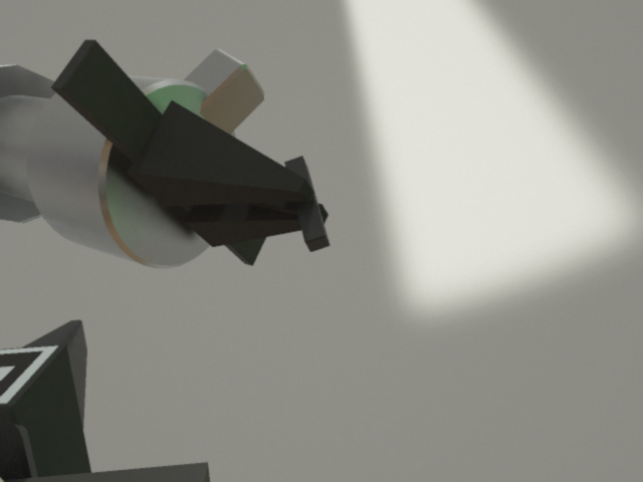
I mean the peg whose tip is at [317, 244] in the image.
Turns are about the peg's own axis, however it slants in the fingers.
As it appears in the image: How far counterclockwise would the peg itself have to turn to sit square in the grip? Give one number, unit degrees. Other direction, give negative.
+5.9
